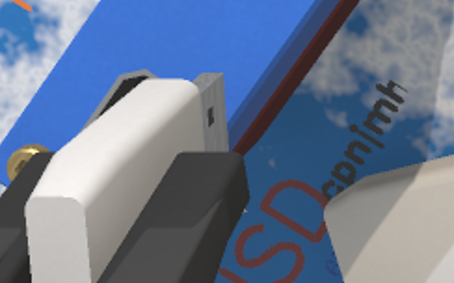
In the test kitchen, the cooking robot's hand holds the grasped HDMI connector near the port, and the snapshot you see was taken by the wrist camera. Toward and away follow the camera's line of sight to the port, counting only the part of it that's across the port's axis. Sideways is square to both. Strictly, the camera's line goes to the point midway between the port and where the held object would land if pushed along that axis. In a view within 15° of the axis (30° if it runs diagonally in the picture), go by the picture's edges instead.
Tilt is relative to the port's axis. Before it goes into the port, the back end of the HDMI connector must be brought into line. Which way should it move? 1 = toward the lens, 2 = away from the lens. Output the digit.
1

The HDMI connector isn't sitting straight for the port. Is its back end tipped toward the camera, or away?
Away

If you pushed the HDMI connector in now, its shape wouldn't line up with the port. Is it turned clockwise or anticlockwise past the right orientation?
It's turned anticlockwise past it.

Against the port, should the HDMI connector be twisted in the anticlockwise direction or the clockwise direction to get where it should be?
clockwise

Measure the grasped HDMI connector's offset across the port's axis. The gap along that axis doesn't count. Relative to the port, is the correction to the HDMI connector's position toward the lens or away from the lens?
Away from the lens

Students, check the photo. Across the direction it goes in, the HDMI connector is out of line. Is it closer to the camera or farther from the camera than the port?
Closer
